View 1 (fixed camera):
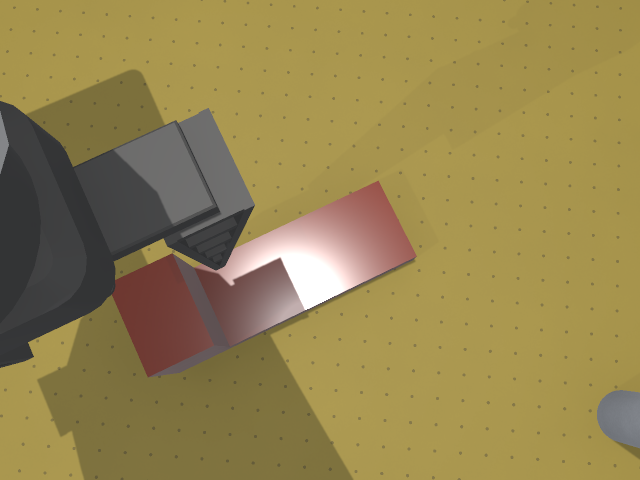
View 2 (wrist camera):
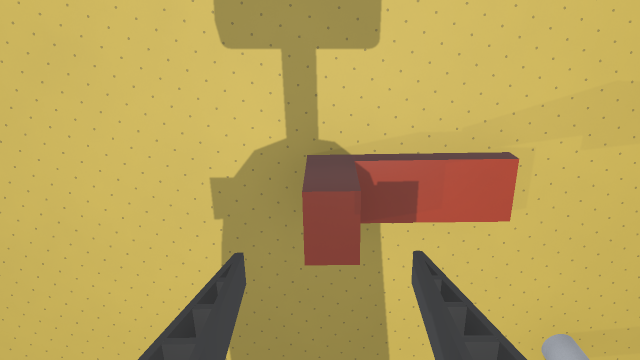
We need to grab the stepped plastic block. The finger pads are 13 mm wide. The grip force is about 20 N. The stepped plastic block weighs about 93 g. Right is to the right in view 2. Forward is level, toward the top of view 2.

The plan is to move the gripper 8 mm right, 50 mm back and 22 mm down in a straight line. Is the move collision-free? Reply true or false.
true
